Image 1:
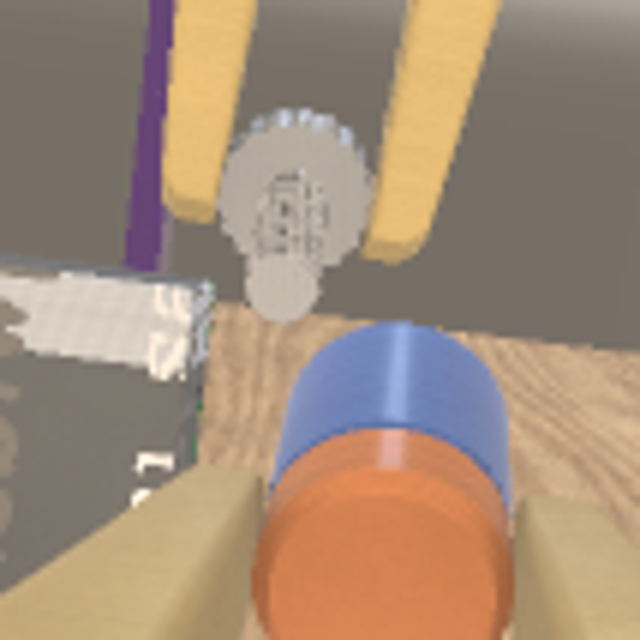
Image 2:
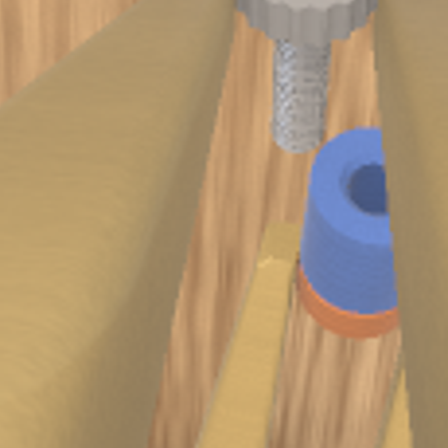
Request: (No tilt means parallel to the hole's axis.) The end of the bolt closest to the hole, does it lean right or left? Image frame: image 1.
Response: It leans right.
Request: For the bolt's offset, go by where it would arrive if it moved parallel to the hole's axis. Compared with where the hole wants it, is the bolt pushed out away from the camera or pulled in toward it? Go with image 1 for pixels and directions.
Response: Pulled in
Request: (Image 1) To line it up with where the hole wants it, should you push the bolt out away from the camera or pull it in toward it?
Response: Push out
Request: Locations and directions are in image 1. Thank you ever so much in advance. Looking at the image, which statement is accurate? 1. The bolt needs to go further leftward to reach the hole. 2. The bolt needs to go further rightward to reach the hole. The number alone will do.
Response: 2
